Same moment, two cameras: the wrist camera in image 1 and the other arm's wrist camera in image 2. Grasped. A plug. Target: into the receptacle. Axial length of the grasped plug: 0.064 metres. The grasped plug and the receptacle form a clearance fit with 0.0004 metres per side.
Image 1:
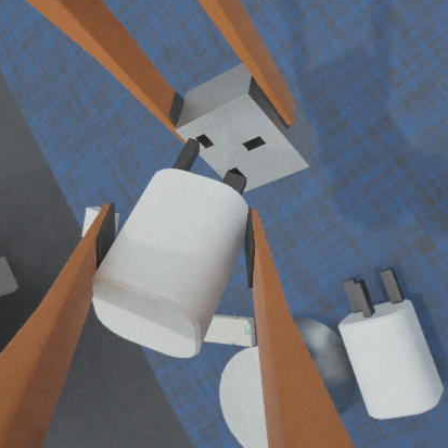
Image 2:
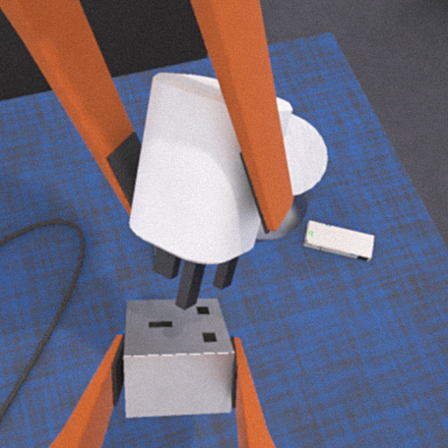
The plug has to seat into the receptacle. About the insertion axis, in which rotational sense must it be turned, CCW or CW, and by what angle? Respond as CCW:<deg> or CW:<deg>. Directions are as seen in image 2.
CCW:40
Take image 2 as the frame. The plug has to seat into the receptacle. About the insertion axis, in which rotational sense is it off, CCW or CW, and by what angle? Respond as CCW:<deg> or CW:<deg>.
CW:40
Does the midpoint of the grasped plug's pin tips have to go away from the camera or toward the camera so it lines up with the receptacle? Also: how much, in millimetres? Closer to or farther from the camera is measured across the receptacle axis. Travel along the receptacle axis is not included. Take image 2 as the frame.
away, 10 mm
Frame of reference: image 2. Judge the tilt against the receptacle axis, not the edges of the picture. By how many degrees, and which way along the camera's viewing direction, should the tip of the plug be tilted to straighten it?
5° toward the camera
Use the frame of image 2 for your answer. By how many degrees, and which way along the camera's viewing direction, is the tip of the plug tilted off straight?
5° away from the camera
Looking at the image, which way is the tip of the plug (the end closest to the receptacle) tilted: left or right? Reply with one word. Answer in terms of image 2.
left
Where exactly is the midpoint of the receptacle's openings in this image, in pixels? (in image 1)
(239, 150)
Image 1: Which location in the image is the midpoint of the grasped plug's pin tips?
(218, 171)
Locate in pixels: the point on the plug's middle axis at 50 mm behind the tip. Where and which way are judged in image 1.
(163, 282)
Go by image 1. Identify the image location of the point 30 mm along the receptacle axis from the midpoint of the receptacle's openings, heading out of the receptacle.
(228, 206)
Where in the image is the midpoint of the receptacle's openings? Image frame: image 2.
(180, 323)
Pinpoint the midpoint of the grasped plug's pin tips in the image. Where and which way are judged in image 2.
(181, 283)
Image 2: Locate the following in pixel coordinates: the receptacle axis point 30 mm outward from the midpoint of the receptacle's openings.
(181, 247)
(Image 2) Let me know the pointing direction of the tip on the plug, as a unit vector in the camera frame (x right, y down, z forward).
[-0.22, 0.87, 0.45]
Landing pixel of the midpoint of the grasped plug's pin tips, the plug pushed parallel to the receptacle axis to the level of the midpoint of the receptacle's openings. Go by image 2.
(181, 336)
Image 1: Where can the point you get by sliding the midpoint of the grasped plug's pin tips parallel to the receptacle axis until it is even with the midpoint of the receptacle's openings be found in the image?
(226, 134)
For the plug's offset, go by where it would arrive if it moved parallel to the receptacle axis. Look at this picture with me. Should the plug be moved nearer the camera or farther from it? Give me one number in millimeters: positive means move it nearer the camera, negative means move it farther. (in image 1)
-7 mm
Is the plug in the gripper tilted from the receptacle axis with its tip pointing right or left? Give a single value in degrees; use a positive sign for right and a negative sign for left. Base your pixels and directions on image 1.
+11
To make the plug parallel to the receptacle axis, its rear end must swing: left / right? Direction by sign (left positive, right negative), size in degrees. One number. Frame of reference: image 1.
-11
